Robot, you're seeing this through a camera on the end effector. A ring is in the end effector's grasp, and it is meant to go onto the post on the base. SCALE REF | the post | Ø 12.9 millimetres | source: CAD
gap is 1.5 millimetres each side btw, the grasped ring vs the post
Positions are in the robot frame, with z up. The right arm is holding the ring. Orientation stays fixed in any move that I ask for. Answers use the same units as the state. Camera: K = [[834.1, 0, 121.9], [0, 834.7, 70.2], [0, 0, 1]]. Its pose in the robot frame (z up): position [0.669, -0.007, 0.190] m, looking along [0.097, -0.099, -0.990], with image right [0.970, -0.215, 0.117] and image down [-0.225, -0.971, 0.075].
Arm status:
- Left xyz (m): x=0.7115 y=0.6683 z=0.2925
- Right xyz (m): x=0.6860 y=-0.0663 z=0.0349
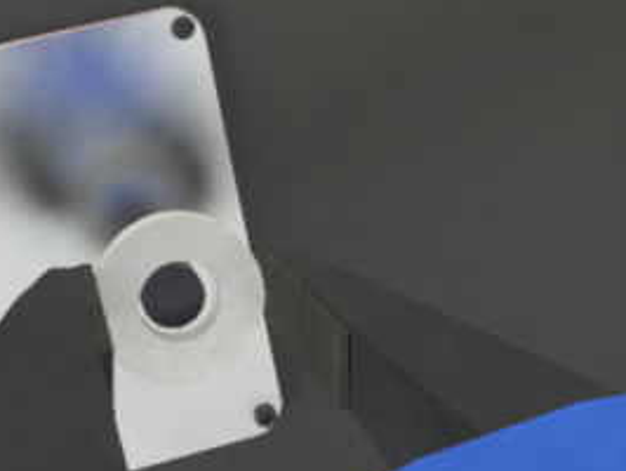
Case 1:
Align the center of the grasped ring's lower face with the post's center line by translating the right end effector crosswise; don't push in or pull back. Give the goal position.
x=0.6857 y=-0.0677 z=0.0349

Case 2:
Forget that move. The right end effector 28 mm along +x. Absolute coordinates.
x=0.7140 y=-0.0663 z=0.0349
